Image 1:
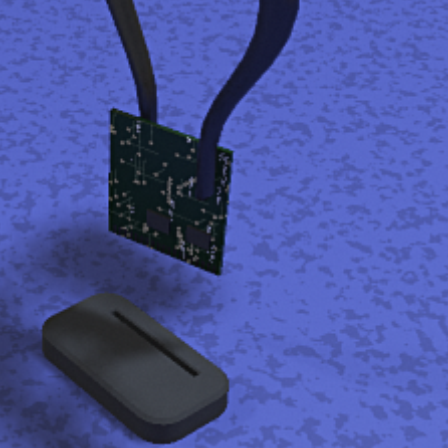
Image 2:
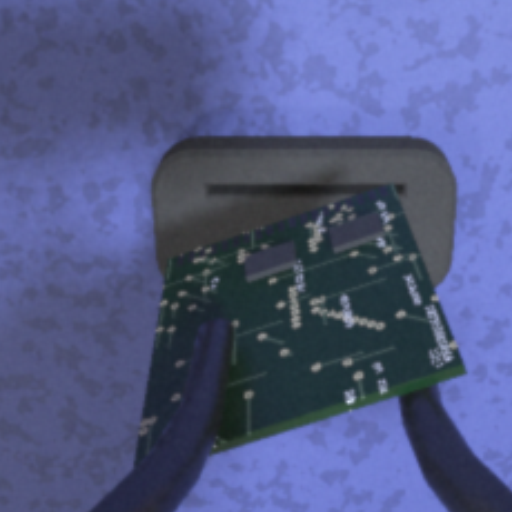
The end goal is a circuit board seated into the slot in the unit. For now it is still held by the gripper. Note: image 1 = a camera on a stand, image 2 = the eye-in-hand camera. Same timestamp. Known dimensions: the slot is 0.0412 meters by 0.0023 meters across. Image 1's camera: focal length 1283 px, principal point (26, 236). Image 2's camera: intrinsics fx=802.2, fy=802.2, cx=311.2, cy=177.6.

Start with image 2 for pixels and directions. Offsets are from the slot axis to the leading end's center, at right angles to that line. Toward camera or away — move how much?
6.2 mm away from the camera.
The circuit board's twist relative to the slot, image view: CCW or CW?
CCW
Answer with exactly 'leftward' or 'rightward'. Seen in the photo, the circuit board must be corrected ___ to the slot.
rightward
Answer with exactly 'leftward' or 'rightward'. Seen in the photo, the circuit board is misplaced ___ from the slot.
leftward
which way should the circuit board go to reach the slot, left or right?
right
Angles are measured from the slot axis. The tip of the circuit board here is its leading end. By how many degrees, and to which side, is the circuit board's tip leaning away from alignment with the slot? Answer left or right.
5 degrees, left
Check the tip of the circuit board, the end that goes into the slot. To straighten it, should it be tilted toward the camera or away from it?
Away from it
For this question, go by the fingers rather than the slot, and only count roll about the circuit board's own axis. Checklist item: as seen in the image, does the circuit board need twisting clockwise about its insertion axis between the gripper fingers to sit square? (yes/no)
Yes
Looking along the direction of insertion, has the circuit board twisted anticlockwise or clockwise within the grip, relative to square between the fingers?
anticlockwise
